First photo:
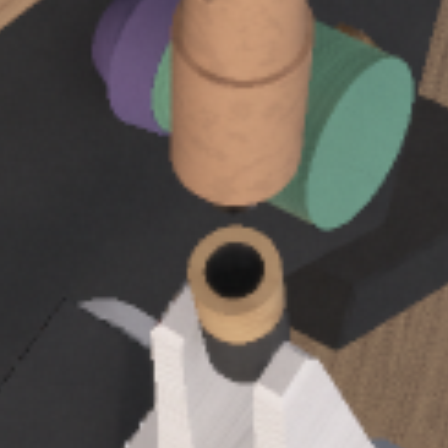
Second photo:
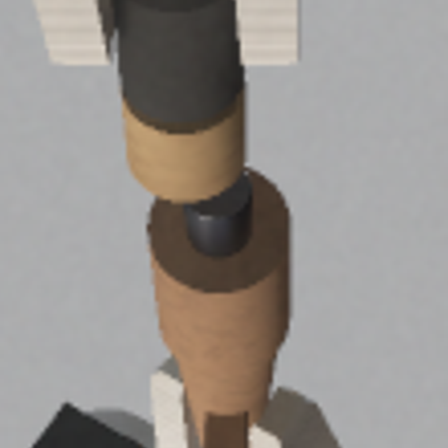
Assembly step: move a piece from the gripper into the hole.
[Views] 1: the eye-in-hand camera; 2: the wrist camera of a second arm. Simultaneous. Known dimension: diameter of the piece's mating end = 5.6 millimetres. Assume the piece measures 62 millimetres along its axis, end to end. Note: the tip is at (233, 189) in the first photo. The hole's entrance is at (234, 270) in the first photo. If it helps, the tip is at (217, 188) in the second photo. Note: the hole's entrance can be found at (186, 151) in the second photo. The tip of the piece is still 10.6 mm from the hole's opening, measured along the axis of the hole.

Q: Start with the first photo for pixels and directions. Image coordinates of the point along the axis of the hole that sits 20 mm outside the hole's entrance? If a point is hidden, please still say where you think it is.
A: (220, 194)
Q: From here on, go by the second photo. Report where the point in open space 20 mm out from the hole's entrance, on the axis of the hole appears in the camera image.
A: (194, 291)
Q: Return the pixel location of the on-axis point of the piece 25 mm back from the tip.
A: (224, 305)
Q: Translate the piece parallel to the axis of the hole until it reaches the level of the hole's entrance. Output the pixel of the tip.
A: (214, 111)
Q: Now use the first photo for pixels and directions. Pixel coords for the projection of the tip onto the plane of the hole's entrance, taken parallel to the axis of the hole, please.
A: (240, 228)
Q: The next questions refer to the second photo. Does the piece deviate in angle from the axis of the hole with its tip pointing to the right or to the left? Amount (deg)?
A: 0.5° left
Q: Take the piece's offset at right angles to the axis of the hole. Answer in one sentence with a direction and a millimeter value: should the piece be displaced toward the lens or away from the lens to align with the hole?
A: It should be displaced 4 mm toward the lens.
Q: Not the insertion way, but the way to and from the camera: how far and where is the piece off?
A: 4 mm too far from the camera
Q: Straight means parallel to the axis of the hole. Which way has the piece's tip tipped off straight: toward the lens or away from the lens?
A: Toward the lens, by 9.3°.
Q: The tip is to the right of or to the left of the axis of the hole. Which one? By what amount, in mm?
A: 2 mm right
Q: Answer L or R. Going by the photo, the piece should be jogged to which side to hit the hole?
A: L
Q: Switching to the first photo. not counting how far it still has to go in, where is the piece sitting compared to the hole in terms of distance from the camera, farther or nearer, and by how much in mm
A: farther, 4 mm
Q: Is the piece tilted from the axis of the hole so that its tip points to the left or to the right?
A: left
